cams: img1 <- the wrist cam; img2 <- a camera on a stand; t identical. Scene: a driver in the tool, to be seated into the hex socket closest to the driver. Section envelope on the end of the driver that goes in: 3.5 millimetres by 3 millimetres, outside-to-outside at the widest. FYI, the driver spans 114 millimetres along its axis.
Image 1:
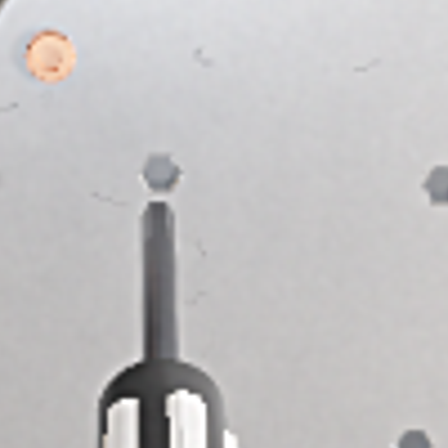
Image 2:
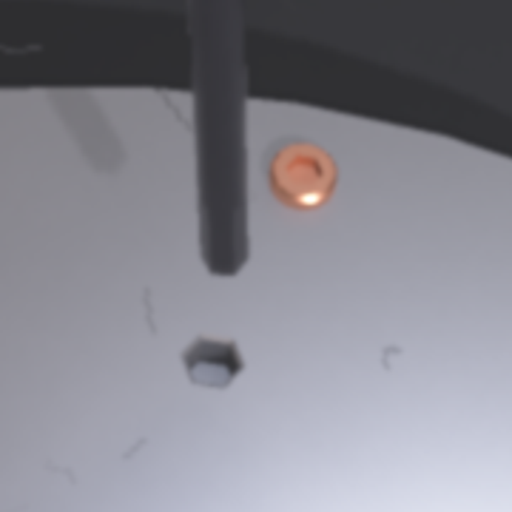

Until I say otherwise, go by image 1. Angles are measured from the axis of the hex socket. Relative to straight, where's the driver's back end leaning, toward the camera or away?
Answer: It's leaning away from the camera.

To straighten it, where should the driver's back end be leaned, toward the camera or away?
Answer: It should be leaned toward the camera.

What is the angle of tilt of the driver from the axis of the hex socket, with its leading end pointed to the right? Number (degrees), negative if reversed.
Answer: 1.3
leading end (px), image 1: [158, 214]
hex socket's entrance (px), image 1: [160, 174]
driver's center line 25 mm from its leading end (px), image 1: [159, 312]
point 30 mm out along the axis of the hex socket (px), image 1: [167, 256]
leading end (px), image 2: [224, 258]
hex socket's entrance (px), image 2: [212, 360]
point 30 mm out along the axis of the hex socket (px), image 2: [244, 160]
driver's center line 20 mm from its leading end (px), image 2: [220, 118]
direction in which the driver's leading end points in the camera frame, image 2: [0.08, 0.46, 0.89]
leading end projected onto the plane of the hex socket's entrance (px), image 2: [209, 354]
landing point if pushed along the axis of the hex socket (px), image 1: [155, 174]

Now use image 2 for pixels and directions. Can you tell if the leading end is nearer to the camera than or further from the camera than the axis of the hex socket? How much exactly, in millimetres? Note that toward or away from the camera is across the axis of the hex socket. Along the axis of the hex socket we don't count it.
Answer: 0 mm
